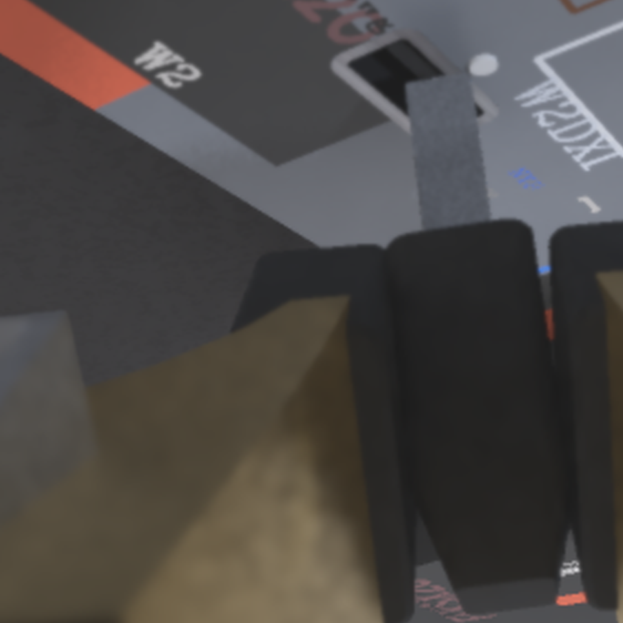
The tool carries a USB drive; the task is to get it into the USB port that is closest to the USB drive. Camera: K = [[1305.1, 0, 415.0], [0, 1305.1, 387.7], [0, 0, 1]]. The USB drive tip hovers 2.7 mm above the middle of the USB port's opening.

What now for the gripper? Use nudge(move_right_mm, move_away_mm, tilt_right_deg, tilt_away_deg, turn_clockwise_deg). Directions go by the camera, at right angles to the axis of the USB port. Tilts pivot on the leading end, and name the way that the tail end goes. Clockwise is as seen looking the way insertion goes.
nudge(-1.7, -0.3, 0, 0, -23)
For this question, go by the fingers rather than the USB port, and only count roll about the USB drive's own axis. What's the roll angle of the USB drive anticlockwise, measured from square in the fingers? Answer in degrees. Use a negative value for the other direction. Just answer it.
2.5
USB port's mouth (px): [418, 89]
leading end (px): [445, 120]
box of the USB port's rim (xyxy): [343, 36, 487, 135]
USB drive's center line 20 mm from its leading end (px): [479, 380]
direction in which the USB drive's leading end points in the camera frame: [-0.10, -0.94, 0.34]
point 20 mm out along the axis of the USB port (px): [450, 343]
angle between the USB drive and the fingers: 46.6°
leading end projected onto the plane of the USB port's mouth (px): [441, 88]
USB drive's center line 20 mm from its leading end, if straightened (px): [480, 379]
